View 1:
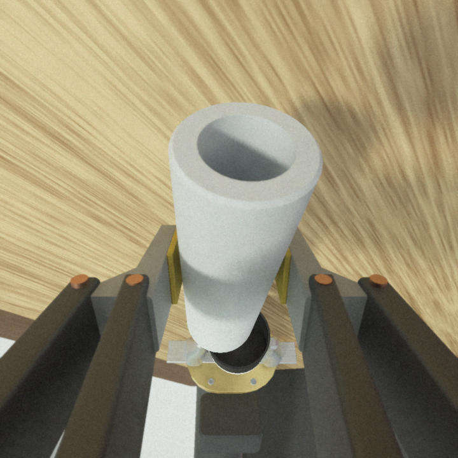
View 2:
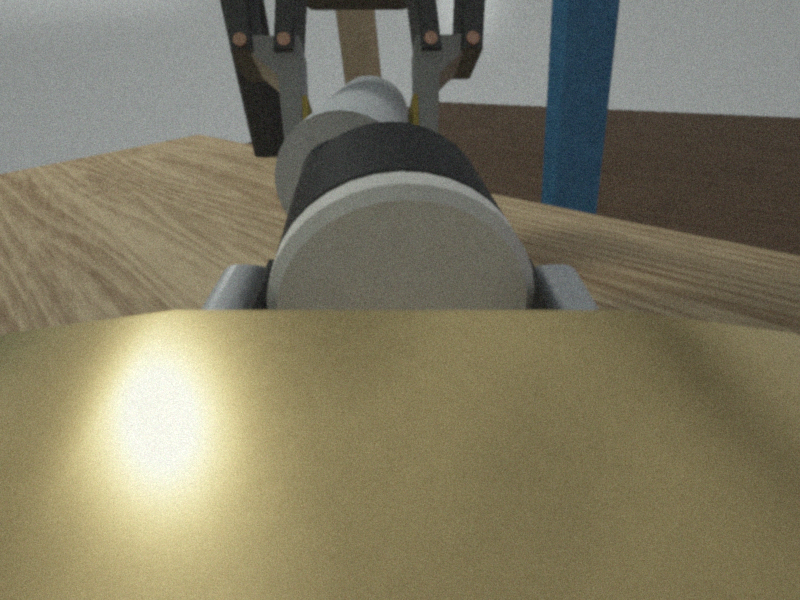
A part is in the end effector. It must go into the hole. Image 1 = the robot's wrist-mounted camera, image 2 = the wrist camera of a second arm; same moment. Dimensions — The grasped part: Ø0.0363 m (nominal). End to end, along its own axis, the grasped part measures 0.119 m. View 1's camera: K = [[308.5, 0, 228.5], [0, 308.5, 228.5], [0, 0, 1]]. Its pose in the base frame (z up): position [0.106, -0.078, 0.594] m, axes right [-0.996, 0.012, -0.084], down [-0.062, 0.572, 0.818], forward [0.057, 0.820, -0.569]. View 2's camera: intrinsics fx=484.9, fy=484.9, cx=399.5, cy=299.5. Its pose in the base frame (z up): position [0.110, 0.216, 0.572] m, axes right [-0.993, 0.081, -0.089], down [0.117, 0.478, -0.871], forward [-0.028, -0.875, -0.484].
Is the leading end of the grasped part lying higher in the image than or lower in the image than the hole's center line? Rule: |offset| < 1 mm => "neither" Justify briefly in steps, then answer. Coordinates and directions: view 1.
Leading end at (220, 318), hole at (238, 334)
Gap along the axis ≈ 30.3 mm
Pushed straight in, it lands at (221, 330)
Its miss has a component of 4.0 px up in the image
Scale that way ≈ 1.63 px/mm
Offset = 4.0 / 1.63 = 2.5 mm
=> Higher
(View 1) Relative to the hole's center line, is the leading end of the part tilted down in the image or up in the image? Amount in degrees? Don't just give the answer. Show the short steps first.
Leading end at (220, 318)
50 mm back along its center line: (226, 277)
If it were straight, that would be at (216, 287)
The difference has a component of 9.9 px up in the image
At about 2.31 px/mm, that's 9.9 / 2.31 = 4.3 mm
Its back end leans asin(4.3 / 50) = 5° that way, so its leading end points down in the image
=> 5° down
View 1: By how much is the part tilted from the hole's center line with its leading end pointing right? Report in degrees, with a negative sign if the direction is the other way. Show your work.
Leading end at (220, 318)
50 mm back along its center line: (226, 277)
If it were straight, that would be at (216, 287)
The difference has a component of 9.7 px right
At about 2.42 px/mm, that's 9.7 / 2.42 = 4.0 mm
Its back end leans asin(4.0 / 50) = 5° that way, so its leading end points left
=> -5
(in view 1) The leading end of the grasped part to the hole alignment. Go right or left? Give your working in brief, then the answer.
Leading end at (220, 318), hole at (238, 334)
Gap along the axis ≈ 30.3 mm
Pushed straight in, it lands at (221, 330)
Its miss has a component of 16.4 px left
Scale that way ≈ 1.58 px/mm
Offset = 16.4 / 1.58 = 10.4 mm
=> Right
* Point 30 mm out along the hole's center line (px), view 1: (239, 322)
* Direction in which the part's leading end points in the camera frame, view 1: [-0.07, 0.57, 0.82]
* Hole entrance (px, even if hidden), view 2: (390, 221)
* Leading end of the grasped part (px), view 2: (344, 183)
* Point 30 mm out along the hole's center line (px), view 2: (383, 173)
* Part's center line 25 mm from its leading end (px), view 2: (352, 162)
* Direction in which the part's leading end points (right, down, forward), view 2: [-0.01, 0.48, -0.88]
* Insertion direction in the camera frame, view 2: [0.08, 0.55, -0.83]
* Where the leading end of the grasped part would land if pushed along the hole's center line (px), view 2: (341, 234)
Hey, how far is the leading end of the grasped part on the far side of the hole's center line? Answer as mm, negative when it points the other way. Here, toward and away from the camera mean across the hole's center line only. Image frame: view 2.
2.5
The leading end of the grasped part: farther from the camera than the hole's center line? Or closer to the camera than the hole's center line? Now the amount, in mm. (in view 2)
2.5 mm farther
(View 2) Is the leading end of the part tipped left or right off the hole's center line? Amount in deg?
5° left
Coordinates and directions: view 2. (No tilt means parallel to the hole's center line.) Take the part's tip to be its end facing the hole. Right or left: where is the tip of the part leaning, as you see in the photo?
left
